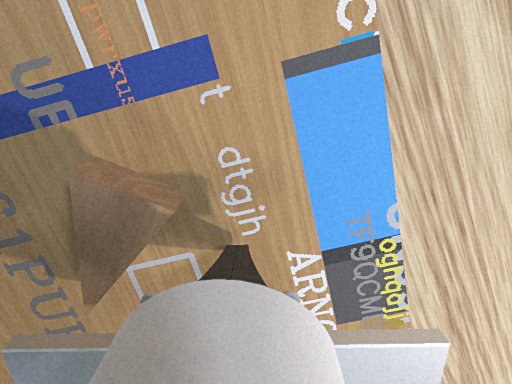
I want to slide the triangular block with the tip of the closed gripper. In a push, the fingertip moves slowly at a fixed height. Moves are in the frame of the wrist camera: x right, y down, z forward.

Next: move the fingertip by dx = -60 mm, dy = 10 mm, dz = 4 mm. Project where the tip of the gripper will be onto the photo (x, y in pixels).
[108, 272]

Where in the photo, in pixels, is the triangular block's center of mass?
[120, 226]

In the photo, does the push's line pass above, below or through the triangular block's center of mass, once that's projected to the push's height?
Below it

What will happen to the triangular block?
It slides, and turns clockwise by about 20° (seen from above).
